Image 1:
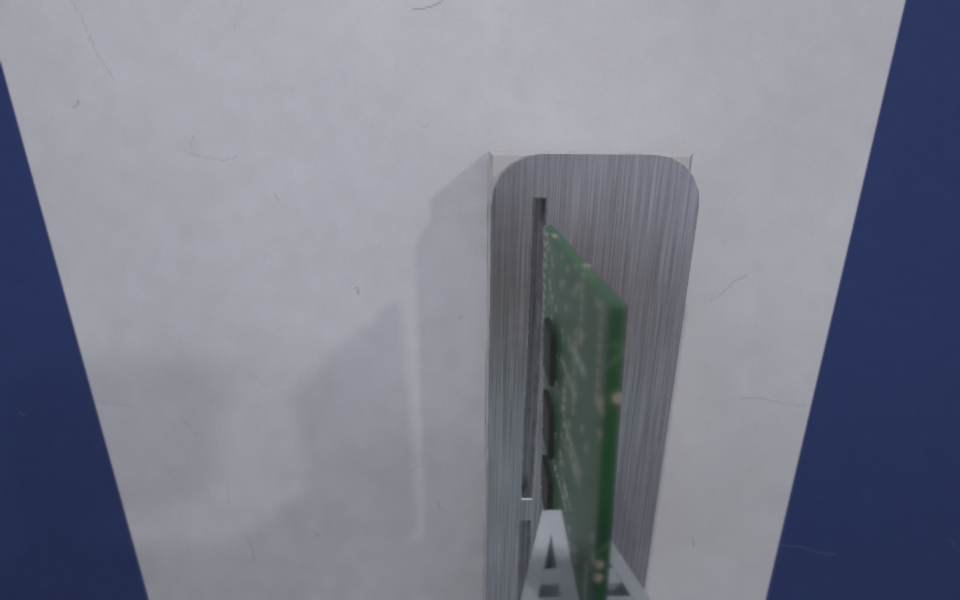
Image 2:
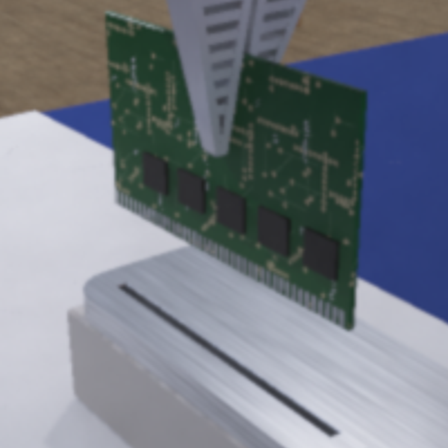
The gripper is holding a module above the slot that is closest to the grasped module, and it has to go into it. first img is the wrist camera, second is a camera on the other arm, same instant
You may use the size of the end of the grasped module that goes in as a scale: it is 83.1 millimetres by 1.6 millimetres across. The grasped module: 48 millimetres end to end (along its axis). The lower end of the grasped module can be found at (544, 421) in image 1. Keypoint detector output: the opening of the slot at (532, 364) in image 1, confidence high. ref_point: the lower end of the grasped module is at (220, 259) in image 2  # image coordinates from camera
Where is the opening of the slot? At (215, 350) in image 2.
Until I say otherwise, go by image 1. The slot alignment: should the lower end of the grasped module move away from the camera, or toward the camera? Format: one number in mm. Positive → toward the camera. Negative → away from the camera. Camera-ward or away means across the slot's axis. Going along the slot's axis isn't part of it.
+1.8
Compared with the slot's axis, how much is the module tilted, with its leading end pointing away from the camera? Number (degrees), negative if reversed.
0
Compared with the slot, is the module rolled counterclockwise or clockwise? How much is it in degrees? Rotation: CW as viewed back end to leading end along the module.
Counterclockwise, 2°
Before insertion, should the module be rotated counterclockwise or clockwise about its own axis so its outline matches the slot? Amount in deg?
Clockwise, 2°
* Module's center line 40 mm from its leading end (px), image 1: (583, 587)
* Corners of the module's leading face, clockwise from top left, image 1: (543, 235), (552, 235), (545, 568), (539, 568)
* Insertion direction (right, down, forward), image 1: [0.00, -0.30, 0.95]
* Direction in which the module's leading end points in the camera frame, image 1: [0.00, -0.30, 0.95]
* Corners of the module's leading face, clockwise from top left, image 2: (120, 206), (125, 204), (347, 326), (341, 328)
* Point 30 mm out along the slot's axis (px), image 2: (214, 233)
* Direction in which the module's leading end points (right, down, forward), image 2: [0.04, 0.88, 0.46]
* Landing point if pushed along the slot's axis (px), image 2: (220, 353)
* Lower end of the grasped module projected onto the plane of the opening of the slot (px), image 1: (532, 370)
